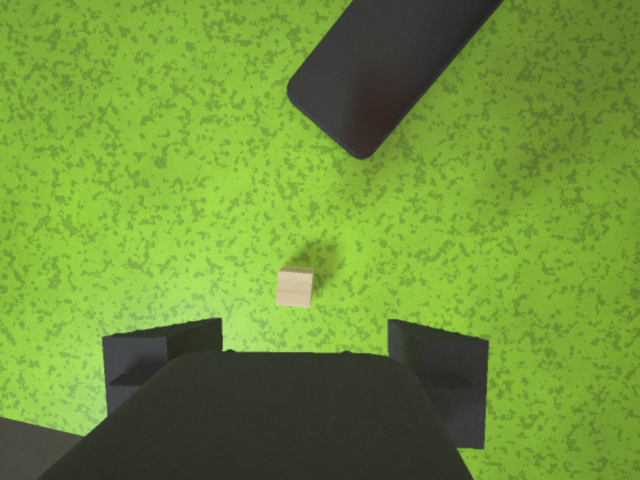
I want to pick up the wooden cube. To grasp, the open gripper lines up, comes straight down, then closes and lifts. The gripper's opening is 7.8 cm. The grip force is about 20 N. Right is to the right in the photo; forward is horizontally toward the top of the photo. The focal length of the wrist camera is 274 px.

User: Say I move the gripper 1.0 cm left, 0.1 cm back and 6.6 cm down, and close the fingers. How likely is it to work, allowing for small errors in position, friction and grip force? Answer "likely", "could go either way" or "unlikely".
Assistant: likely
